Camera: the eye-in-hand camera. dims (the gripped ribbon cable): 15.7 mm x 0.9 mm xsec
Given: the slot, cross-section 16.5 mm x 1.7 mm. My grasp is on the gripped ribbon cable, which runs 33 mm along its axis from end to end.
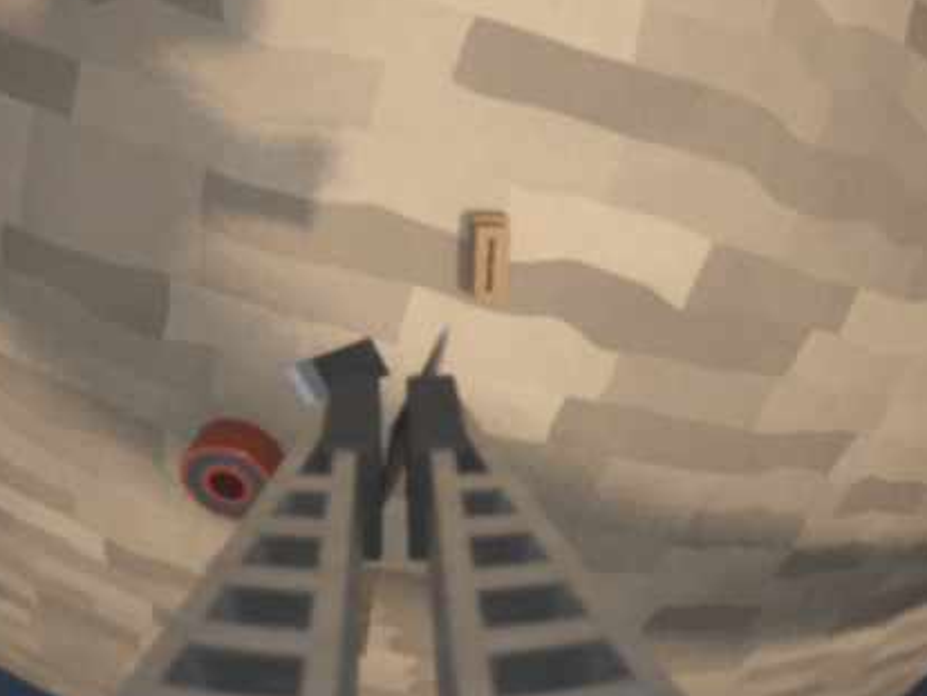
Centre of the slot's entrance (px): [490, 265]
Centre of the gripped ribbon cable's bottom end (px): [440, 364]
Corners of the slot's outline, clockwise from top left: [488, 238], [494, 238], [491, 291], [485, 291]
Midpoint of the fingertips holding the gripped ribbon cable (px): [393, 433]
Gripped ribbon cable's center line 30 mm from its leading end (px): [391, 462]
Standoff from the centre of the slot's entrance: 70.1 mm
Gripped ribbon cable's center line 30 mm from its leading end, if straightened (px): [440, 475]
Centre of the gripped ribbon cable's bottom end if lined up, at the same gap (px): [520, 398]
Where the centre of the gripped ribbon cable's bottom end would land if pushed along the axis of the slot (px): [440, 241]
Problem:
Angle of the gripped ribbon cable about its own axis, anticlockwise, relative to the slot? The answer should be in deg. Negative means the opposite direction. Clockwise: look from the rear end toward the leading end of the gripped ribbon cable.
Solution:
-7.5
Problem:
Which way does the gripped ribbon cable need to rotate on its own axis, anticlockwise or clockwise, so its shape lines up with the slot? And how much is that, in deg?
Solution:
Anticlockwise, 7.5°
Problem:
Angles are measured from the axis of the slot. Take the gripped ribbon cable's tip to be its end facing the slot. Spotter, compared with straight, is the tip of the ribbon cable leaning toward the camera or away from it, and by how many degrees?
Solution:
Away from the camera, 4.6°
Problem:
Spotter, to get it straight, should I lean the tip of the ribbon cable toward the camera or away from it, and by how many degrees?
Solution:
Toward the camera, 4.6°
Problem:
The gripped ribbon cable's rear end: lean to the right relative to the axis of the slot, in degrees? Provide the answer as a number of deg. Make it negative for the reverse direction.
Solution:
-11.9
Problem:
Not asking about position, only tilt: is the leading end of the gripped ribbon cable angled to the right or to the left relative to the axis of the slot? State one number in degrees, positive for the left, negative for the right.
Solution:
-11.9
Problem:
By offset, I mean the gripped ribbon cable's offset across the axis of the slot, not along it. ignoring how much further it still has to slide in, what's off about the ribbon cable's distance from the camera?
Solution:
it's too close
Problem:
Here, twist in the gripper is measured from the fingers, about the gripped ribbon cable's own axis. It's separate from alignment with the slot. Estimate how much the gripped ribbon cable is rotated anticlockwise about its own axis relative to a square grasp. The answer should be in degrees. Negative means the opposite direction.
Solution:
-8.0
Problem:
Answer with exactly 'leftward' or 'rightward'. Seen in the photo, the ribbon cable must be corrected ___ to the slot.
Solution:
rightward
